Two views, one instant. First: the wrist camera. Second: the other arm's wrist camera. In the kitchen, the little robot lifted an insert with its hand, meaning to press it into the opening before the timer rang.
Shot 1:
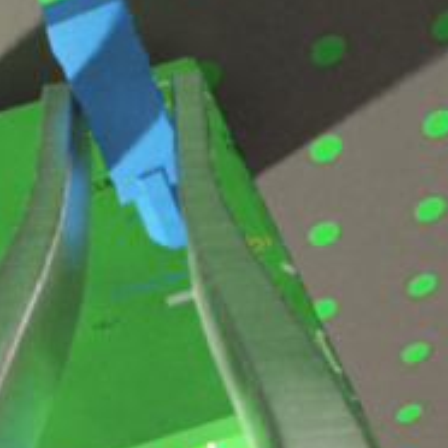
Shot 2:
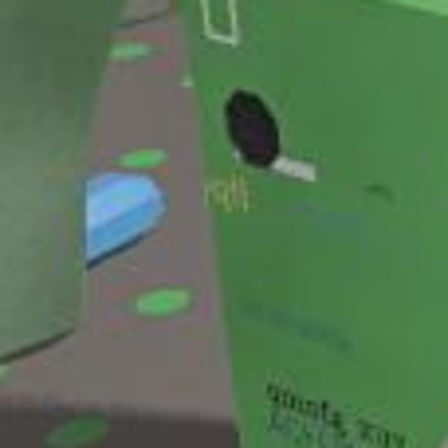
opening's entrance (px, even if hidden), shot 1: [231, 298]
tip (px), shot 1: [176, 234]
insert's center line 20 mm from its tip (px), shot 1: [131, 124]
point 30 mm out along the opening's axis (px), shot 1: [199, 144]
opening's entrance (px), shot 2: [252, 129]
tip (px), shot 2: [144, 197]
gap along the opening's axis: 15.8 mm
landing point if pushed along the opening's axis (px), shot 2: [289, 141]
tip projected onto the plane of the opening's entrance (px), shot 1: [194, 309]

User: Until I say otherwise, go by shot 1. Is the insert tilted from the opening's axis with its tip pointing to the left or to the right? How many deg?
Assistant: 7° right

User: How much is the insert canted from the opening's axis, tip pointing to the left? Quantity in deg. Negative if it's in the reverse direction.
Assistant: -7

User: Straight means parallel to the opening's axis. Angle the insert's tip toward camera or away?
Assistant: away

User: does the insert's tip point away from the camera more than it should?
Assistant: no
